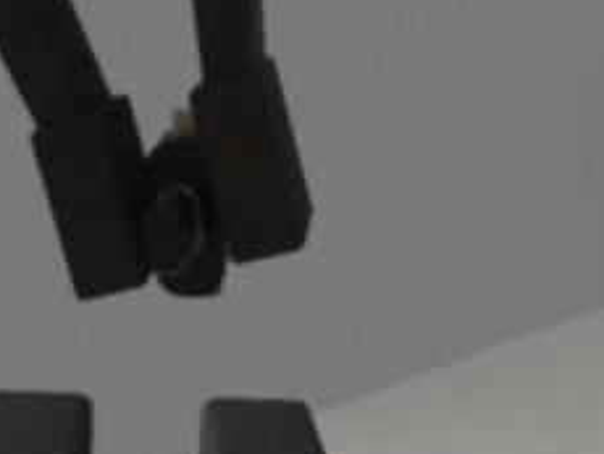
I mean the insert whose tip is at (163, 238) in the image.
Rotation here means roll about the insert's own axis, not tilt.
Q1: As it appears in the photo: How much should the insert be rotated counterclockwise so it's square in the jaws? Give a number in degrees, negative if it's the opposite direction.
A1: +10
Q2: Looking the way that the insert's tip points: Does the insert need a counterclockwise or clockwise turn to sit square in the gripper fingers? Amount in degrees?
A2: 10 deg clockwise
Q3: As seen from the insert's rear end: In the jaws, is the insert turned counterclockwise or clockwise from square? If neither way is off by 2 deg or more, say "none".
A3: counterclockwise
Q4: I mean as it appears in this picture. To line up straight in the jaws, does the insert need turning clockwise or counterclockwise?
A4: counterclockwise
